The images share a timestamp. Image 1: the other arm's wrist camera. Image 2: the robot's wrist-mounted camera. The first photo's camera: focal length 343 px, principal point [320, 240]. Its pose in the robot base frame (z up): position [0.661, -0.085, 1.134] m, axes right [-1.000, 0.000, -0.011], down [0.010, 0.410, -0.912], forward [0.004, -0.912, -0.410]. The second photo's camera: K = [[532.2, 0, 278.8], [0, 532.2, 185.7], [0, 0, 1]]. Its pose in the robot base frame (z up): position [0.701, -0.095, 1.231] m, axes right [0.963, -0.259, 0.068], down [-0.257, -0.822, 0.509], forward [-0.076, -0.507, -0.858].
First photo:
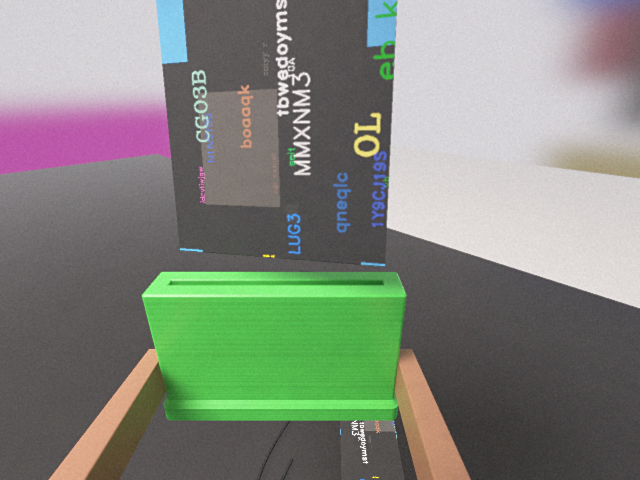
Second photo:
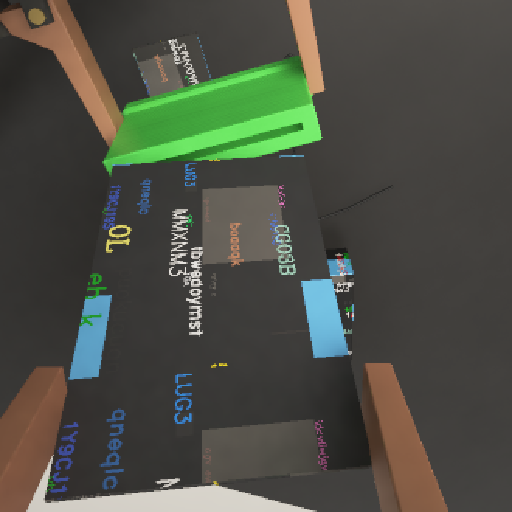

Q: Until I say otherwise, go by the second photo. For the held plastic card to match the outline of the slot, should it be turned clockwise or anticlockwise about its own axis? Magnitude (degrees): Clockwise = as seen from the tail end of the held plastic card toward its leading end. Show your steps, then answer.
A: Across its leading end, its midline runs from [118, 165] to [298, 155]
Matched to the slot, that would run from [125, 183] to [296, 137]
So it's rolled about 15° clockwise
Answer: Anticlockwise, 15°
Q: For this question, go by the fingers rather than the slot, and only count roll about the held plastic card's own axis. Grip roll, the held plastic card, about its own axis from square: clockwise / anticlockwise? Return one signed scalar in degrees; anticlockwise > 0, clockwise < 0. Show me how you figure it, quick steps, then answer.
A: Across its leading end, its midline runs from [118, 165] to [298, 155]
Square in the fingers, that would run from [118, 166] to [298, 154]
So it's rolled about 1° clockwise
Answer: -1
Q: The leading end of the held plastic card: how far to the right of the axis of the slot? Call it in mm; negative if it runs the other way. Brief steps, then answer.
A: Leading end at [209, 160], slot at [212, 150]
Gap along the axis ≈ 7.7 mm
Pushed straight in, it lands at [211, 148]
Its miss has a component of 1.3 px to the left
Scale that way ≈ 3.38 px/mm
Offset = 1.3 / 3.38 = 0.4 mm
Answer: -0.4
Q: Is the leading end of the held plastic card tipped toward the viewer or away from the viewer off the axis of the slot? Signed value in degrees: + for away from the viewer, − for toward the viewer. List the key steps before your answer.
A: If it were straight, the held plastic card would be seen about 28° from end-on
It's seen about 38° from end-on
Its tail end leans 38 - 28 = 10° away from the viewer, so its leading end points toward the viewer
Answer: -10
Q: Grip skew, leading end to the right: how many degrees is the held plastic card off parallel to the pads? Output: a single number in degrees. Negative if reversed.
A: -5
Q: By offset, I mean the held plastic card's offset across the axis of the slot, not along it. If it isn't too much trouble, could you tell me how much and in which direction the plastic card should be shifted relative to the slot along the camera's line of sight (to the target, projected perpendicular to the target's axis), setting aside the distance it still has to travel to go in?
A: 0.8 mm away from the camera
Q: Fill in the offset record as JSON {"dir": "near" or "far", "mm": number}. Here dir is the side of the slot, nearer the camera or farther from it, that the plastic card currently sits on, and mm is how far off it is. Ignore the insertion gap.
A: {"dir": "near", "mm": 0.8}
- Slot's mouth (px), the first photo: [276, 282]
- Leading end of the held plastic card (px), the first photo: [274, 257]
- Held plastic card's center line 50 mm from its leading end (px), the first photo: [267, 33]
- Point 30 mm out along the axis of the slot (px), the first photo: [269, 167]
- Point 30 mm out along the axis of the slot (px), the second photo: [206, 205]
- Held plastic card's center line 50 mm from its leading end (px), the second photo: [211, 304]
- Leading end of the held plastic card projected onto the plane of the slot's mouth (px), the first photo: [276, 284]
